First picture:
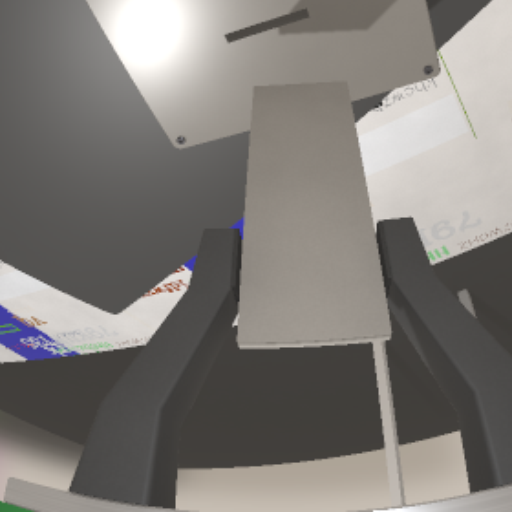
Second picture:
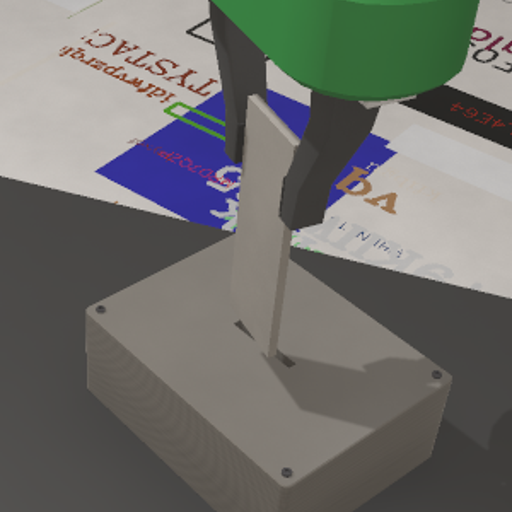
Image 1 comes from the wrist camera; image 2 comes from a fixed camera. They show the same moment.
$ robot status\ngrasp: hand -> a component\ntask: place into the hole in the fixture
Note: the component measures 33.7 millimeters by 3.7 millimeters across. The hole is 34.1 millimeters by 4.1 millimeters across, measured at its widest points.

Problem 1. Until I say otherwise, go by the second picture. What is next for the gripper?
Roll the component 16 degrees counterclockwise, as seen from its rear end. Shift the component 5.6 mm right and 17.3 mm farther from the camera. Then push it straight in.
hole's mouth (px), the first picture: (266, 25)
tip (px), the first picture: (300, 87)
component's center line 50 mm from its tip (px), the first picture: (306, 190)
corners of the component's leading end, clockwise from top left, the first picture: (253, 86), (346, 80), (346, 88), (254, 94)
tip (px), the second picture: (251, 329)
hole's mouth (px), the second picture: (264, 343)
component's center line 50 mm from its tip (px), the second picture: (263, 228)
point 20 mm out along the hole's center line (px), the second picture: (268, 307)
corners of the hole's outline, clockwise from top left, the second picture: (233, 323), (240, 319), (296, 364), (289, 368)
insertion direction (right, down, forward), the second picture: [-0.02, 0.75, 0.66]
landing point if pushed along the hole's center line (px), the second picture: (247, 370)
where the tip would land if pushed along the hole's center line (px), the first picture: (298, 54)
